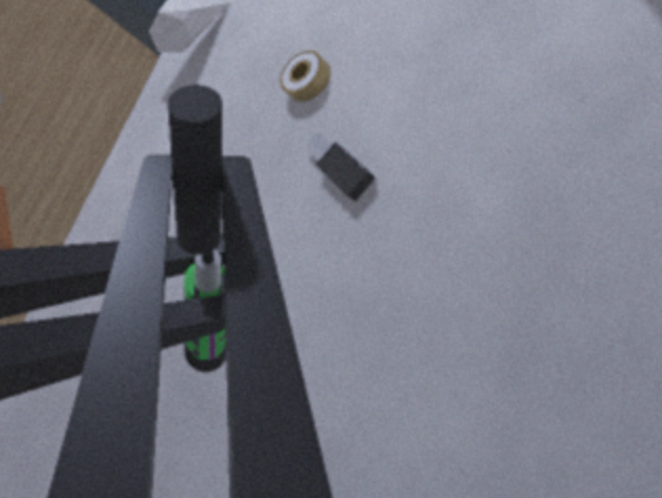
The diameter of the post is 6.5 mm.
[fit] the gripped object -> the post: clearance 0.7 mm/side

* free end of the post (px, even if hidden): (208, 243)
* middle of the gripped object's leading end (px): (199, 235)
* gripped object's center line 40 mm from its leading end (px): (195, 104)
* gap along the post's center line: 3 mm
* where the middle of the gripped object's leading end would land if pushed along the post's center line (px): (199, 243)
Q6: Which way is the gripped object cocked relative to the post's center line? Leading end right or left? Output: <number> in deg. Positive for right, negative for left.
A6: +1
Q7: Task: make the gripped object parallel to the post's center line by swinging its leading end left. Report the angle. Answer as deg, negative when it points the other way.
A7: +1
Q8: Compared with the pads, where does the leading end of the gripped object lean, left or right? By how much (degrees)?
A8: right, 2 degrees
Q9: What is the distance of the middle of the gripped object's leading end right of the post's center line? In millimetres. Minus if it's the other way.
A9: -2
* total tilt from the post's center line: 2 degrees
